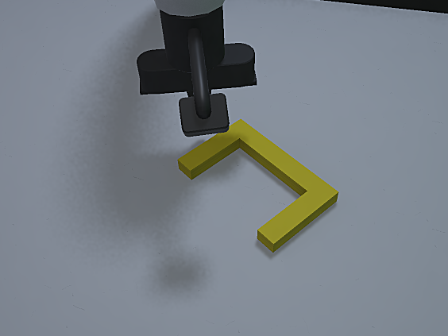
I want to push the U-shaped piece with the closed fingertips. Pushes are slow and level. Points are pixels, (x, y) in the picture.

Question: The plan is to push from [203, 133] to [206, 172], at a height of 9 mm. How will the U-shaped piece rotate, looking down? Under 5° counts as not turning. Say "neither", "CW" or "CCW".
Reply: CCW
